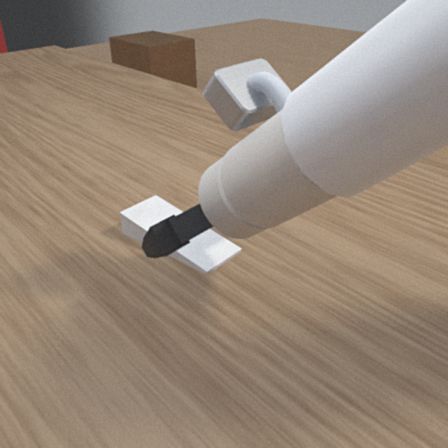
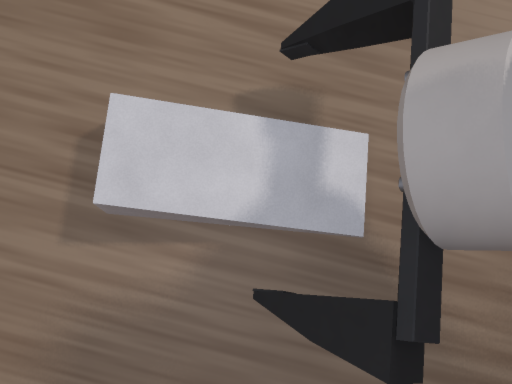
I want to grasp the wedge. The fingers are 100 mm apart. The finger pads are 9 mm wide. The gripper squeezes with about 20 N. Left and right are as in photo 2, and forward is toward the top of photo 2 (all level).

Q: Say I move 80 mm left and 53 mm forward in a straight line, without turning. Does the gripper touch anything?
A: Yes
